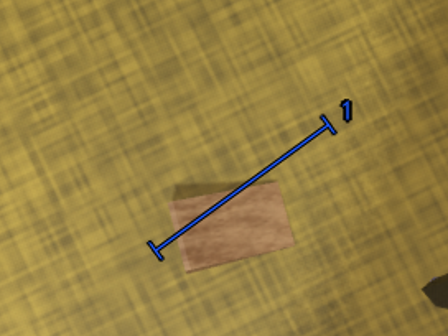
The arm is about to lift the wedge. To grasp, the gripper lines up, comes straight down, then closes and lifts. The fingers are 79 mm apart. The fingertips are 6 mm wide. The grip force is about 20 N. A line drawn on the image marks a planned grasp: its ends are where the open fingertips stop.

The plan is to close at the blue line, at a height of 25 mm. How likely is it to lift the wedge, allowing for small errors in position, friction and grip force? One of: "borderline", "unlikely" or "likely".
unlikely
